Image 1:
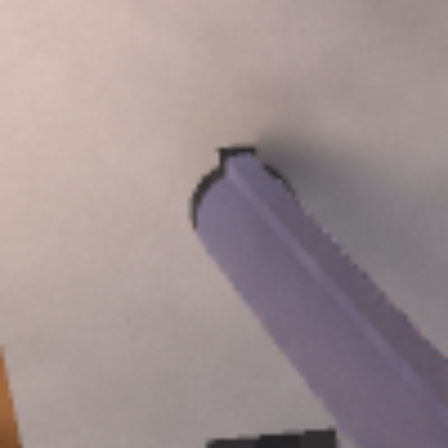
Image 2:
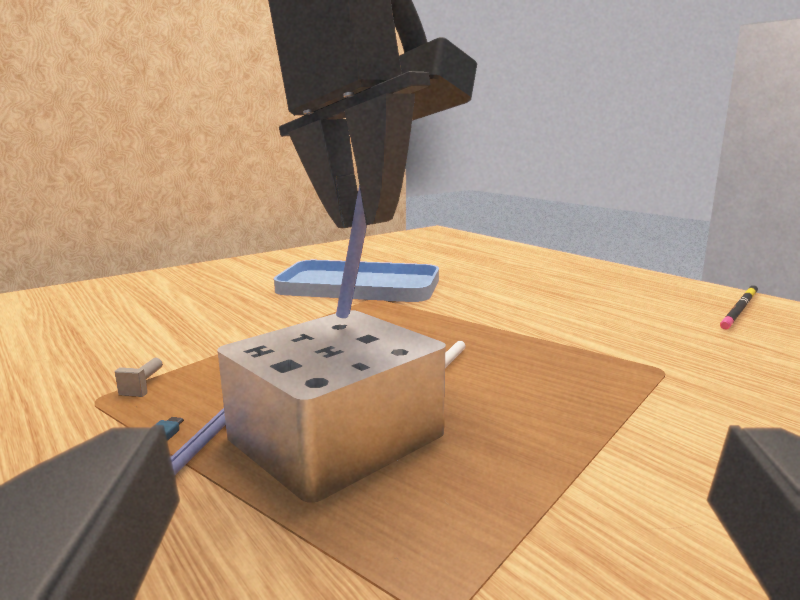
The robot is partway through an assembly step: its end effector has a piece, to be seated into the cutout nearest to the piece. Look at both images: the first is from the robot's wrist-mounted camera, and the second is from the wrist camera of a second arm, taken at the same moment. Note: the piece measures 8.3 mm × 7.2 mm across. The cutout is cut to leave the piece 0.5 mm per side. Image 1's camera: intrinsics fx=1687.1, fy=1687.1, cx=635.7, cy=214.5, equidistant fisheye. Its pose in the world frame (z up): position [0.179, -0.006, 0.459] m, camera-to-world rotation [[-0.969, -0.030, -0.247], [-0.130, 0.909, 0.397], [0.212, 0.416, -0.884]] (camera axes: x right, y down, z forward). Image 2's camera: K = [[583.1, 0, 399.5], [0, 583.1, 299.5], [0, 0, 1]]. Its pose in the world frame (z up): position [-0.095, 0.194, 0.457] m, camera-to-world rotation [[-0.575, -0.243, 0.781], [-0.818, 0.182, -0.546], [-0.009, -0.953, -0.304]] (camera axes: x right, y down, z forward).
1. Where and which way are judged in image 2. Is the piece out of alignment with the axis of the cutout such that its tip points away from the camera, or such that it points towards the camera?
away
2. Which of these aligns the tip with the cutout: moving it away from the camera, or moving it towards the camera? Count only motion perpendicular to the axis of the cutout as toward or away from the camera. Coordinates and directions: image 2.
towards
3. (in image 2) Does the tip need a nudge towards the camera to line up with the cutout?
yes
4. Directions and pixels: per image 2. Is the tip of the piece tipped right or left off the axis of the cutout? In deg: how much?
left, 11°
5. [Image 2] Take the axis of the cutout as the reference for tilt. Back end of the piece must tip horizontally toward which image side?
Left
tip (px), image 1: (244, 217)
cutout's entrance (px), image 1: (243, 210)
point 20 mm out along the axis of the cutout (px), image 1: (245, 339)
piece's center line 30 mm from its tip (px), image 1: (407, 410)
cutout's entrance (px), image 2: (338, 327)
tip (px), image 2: (342, 314)
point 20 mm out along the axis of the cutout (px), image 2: (337, 293)
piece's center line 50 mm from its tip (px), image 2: (357, 234)
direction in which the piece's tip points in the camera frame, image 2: [-0.21, 0.85, 0.49]
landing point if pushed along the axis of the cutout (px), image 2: (342, 326)
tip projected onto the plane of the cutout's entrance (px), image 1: (244, 179)
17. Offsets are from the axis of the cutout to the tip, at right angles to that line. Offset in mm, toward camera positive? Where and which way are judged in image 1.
2.5 mm
